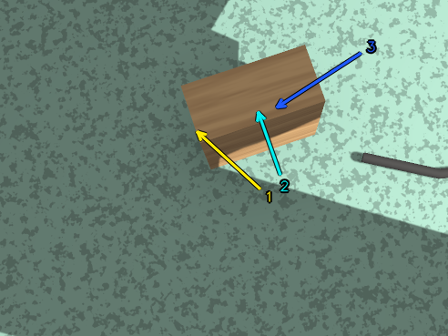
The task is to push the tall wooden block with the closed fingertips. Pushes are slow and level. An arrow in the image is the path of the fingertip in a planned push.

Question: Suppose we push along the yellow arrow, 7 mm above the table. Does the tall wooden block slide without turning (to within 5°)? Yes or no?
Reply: No
